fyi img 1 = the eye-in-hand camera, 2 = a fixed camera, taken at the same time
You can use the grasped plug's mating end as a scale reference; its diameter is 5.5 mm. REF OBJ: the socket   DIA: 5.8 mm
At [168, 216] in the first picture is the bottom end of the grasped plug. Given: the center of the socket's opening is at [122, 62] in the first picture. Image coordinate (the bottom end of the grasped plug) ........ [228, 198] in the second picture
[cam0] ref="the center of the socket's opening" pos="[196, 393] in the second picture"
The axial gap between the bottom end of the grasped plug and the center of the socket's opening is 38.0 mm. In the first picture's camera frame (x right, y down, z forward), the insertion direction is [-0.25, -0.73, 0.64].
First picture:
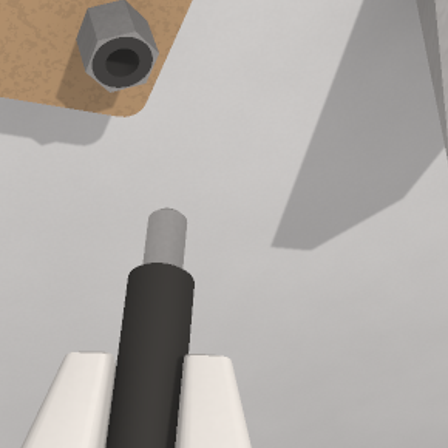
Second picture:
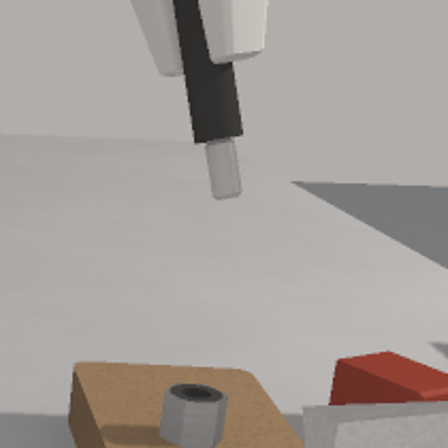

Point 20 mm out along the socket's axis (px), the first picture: [148, 141]
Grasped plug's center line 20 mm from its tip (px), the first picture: [154, 339]
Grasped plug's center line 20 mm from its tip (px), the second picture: [211, 90]
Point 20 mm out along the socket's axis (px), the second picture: [210, 293]
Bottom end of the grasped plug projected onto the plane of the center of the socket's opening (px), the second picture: [201, 390]
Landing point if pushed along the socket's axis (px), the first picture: [116, 54]
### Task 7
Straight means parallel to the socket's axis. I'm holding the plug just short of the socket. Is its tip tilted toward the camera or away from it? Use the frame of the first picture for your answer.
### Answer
Toward the camera.
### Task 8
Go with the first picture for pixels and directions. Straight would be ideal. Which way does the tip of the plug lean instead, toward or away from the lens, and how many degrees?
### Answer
Toward the lens, 3°
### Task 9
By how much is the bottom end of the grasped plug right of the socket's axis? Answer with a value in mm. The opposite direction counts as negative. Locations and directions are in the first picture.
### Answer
-1
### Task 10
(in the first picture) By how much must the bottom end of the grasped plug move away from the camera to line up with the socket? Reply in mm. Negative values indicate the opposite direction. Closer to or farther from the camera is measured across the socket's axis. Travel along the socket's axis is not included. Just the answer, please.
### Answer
+2
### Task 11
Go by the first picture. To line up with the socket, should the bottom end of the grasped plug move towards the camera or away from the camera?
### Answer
Away
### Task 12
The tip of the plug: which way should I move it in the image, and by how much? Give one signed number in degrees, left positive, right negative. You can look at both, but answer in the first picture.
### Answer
19°
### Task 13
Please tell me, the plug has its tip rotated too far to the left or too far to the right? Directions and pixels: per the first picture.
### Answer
Too far to the right.
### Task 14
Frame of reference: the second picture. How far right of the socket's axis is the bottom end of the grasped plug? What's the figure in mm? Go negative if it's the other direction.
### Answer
+1
